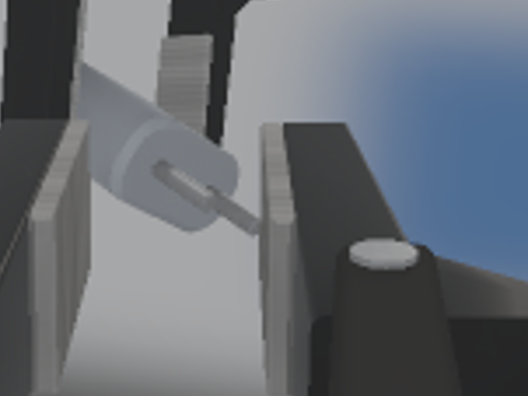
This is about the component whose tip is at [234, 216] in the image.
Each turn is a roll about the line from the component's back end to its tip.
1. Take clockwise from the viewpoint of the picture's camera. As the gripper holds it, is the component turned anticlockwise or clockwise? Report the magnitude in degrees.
12° clockwise

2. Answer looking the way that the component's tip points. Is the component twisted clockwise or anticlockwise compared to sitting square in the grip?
Anticlockwise

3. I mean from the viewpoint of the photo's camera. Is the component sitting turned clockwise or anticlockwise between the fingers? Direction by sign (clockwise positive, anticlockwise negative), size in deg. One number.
12
